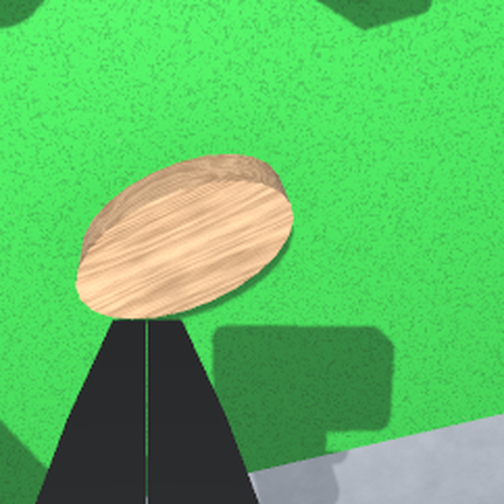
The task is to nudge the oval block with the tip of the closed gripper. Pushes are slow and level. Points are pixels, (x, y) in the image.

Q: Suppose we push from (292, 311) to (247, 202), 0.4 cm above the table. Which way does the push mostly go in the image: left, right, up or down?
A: up

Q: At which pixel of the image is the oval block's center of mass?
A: (181, 236)

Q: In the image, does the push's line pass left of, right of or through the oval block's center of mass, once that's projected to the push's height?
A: Right of it

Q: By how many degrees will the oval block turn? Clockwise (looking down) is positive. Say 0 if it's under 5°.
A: -31
